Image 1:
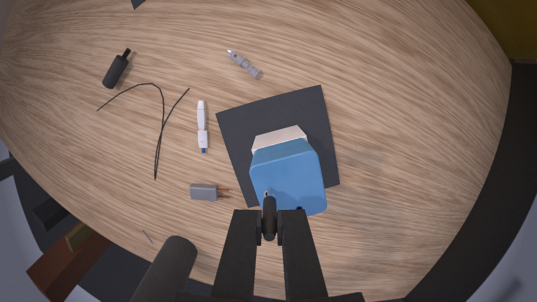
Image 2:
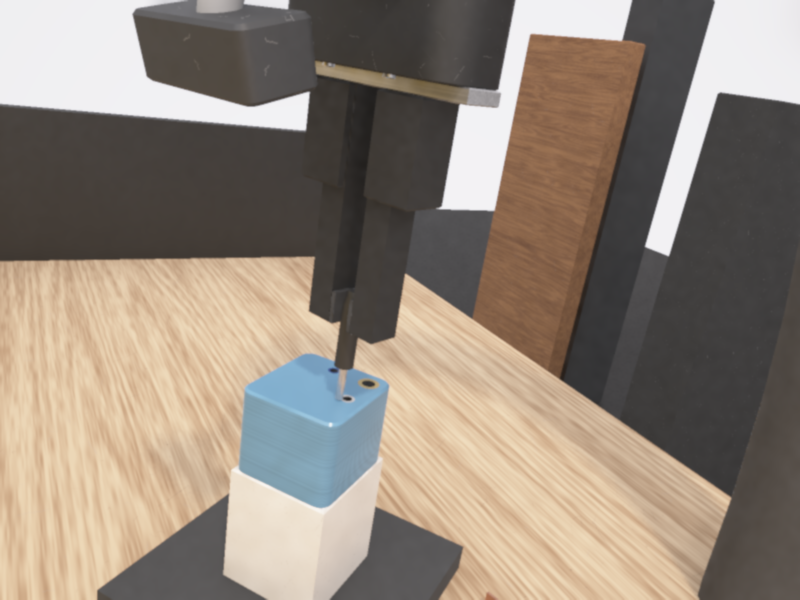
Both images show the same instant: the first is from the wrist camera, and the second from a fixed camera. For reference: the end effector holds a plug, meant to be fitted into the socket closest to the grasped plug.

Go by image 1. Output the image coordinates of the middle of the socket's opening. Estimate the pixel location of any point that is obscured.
(268, 194)

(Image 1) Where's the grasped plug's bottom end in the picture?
(269, 189)

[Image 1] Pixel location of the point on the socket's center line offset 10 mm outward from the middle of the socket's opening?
(268, 200)

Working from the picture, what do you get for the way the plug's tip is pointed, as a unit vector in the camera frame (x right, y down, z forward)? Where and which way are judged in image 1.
[0.01, -0.28, 0.96]

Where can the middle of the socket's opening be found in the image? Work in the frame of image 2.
(347, 398)

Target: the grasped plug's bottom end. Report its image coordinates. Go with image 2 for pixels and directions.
(338, 399)

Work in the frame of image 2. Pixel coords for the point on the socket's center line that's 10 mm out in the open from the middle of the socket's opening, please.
(350, 380)

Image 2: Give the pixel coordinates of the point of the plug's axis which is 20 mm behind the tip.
(344, 361)

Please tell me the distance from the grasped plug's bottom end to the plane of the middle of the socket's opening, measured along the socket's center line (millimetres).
1

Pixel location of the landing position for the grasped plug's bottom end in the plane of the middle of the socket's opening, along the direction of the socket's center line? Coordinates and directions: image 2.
(338, 400)

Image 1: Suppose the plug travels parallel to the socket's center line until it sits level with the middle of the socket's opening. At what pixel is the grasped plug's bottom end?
(269, 189)

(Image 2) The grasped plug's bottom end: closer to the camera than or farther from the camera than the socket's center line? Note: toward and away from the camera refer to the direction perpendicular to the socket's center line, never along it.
closer
